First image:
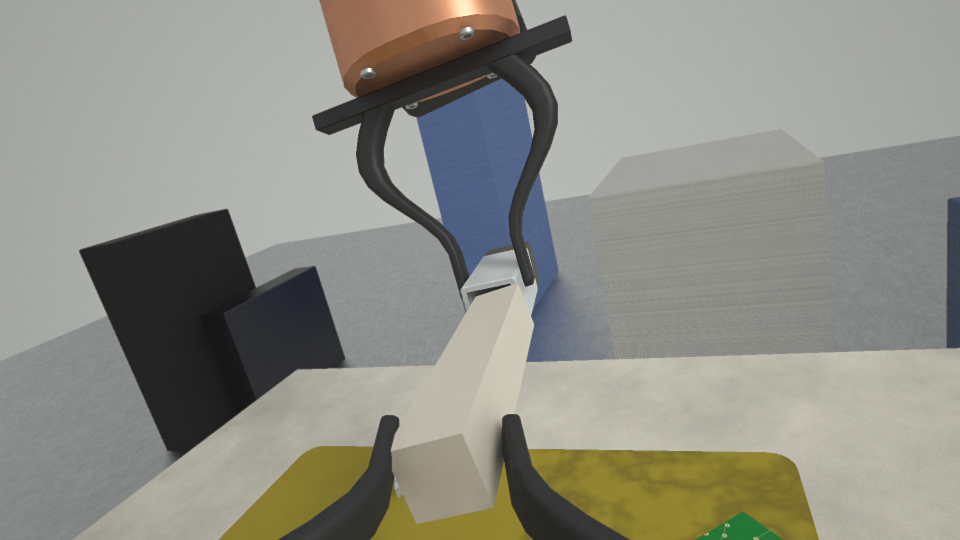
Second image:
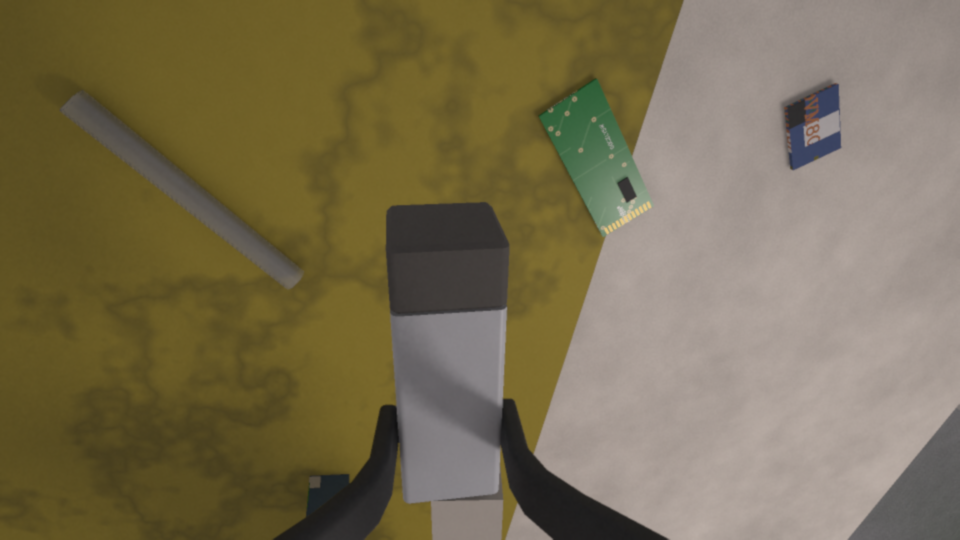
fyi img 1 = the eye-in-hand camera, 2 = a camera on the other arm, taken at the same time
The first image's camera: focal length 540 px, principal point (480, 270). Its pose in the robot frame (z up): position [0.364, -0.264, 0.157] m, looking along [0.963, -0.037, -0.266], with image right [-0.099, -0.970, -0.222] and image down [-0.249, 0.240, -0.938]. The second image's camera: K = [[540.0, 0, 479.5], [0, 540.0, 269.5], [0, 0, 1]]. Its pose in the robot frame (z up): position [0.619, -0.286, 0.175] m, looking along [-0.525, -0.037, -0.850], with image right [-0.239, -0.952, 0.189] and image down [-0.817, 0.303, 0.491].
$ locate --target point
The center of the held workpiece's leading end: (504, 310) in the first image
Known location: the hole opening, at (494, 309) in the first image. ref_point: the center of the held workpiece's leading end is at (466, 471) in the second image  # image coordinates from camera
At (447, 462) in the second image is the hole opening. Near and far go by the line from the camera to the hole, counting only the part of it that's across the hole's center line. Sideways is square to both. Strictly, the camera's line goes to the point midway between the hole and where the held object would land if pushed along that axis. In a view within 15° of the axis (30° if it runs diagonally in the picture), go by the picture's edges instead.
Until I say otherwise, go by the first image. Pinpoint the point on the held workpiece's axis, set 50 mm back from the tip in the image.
(475, 384)
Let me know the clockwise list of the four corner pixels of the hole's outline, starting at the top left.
(466, 292), (510, 283), (521, 326), (478, 334)
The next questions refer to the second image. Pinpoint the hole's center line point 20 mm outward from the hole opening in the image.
(448, 527)
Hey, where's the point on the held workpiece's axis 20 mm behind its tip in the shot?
(466, 534)
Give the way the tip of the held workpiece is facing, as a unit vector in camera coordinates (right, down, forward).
[0.02, -0.89, -0.46]
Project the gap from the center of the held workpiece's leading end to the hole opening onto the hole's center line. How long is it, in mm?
3 mm
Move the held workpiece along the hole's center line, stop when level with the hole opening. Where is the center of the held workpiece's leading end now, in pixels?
(466, 460)
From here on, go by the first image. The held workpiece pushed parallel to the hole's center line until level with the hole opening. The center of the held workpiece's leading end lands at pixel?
(506, 307)
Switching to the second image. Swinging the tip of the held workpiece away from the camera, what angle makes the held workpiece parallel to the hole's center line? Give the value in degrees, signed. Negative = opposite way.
0
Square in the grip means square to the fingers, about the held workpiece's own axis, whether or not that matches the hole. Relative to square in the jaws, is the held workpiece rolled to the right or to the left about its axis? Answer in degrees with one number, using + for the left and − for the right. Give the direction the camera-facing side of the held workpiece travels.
22
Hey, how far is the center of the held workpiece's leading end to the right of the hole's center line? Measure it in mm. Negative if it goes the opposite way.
4
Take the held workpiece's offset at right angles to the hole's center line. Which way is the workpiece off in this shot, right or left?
It's off to the right.
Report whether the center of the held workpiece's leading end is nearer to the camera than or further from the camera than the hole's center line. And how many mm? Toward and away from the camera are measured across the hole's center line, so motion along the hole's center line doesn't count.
0 mm
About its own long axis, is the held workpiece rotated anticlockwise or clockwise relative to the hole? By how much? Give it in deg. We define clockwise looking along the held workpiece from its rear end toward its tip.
Anticlockwise, 6 degrees
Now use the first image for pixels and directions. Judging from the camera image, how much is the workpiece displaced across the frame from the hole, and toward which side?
3 mm toward the right
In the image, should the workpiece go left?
Yes
